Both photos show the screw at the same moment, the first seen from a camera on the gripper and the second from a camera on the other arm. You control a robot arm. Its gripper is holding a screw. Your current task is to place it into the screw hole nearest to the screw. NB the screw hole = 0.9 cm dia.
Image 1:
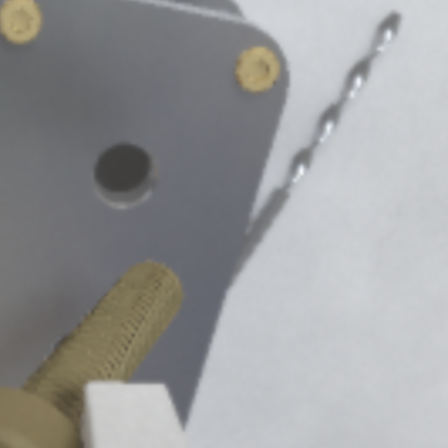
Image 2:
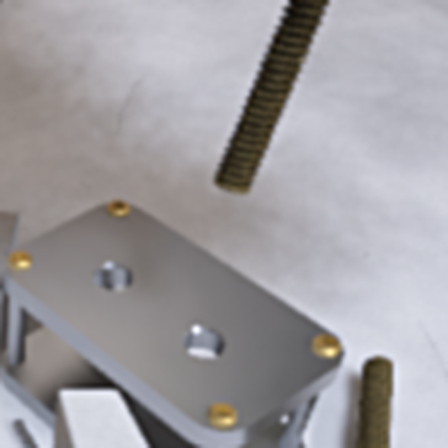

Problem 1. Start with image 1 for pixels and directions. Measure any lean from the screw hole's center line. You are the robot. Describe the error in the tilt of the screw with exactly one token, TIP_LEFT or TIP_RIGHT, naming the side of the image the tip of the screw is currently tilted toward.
TIP_RIGHT
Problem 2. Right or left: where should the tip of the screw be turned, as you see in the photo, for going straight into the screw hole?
left
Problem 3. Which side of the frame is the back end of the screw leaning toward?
Left
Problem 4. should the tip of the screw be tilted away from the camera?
no
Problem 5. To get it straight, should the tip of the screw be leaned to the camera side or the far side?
Lean it 9° to the camera side.
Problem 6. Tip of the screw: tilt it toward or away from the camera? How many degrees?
Toward, 9°
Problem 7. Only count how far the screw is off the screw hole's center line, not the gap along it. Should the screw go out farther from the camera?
No
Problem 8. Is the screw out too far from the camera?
Yes
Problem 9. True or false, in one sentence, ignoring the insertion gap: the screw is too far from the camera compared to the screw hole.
True, it is too far from the camera.
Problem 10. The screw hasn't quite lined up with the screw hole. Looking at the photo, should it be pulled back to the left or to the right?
It should be pulled back to the right.
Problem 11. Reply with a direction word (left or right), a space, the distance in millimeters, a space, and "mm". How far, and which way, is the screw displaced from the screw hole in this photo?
left 1.1 mm
